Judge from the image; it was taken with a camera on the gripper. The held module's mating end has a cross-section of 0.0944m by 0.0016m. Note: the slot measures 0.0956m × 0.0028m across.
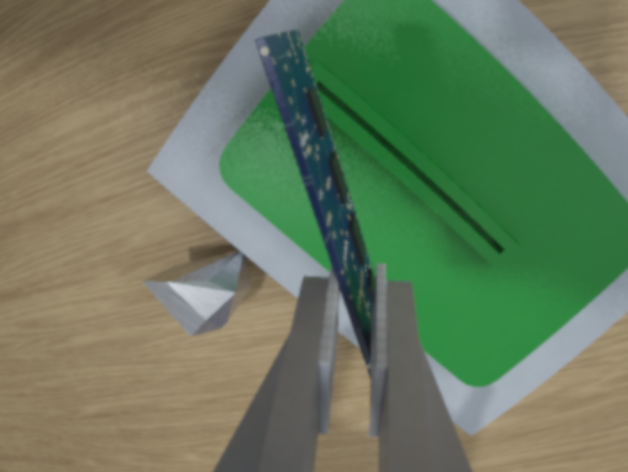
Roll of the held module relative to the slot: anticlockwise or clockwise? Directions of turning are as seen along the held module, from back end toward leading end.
clockwise
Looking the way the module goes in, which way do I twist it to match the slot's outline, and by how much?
Counterclockwise, 33°
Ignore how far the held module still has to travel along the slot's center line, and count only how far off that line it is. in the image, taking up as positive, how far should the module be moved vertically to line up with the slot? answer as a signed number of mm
-2.3 mm
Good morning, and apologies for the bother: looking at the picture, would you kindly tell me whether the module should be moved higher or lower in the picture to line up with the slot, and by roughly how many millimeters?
Lower, by 2.3 mm
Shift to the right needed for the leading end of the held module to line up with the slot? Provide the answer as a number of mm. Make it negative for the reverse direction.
+13.7
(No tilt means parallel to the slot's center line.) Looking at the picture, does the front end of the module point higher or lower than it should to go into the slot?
higher
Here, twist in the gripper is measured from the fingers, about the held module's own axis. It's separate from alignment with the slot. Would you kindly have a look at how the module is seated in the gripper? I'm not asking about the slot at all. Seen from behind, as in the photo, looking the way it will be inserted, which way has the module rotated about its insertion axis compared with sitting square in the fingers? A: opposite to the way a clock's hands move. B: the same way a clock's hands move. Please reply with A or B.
A
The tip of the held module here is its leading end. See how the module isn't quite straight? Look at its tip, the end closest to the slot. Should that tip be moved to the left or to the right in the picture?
Right
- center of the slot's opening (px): (413, 169)
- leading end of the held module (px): (356, 225)
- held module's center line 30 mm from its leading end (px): (352, 290)
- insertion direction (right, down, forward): [0.15, -0.38, 0.91]
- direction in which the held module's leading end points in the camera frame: [0.07, -0.44, 0.89]
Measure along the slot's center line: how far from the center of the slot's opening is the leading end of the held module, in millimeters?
Hard to tell when looking along the axis: roughly 58 to 78 mm. A side view would help.
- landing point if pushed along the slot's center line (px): (377, 161)
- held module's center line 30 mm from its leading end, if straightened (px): (339, 279)
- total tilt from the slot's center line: 6°
